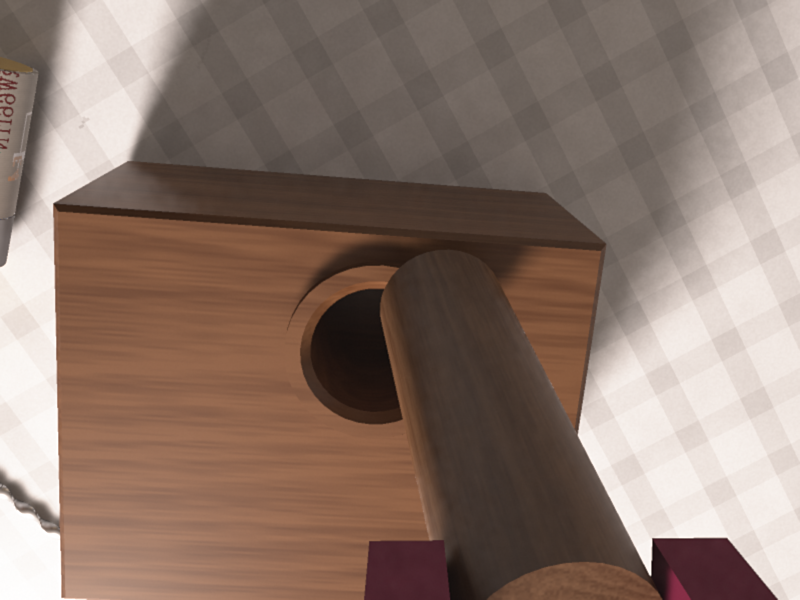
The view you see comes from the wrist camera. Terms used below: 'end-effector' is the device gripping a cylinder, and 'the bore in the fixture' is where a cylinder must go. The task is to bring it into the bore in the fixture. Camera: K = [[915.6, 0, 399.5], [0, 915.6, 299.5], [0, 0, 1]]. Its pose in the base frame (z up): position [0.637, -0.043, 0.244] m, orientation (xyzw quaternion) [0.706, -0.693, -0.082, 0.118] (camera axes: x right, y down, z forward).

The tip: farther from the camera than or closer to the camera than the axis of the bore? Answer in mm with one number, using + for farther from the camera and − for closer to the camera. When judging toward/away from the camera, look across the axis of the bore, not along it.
-9.5
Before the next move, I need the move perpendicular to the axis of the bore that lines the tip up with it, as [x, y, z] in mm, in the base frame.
[-12.2, 12.4, 0.0]
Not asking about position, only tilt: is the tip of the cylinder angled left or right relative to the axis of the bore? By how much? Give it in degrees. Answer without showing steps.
Left, 2 degrees
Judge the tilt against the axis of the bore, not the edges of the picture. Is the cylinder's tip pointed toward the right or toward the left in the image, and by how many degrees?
Toward the left, 2°
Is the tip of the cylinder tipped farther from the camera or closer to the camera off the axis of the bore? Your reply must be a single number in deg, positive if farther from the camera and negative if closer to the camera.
-10
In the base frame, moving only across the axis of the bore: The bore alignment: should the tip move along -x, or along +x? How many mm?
-x, 12.2 mm
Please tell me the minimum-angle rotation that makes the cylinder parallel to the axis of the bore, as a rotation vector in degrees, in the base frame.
[-4, 9, 0]
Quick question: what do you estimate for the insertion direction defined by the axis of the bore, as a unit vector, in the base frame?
[0.00, 0.00, -1.00]
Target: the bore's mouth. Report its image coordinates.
(376, 354)
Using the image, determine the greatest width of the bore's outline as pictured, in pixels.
132 px
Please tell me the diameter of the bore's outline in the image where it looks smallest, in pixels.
124 px
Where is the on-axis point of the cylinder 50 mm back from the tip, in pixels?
(495, 456)
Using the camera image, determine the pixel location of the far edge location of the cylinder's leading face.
(449, 359)
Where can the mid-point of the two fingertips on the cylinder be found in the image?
(546, 577)
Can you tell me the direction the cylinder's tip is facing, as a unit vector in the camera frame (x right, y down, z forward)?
[-0.12, -0.43, 0.89]
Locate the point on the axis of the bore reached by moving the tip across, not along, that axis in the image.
(376, 364)
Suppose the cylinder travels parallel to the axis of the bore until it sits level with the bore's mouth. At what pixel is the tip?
(439, 298)
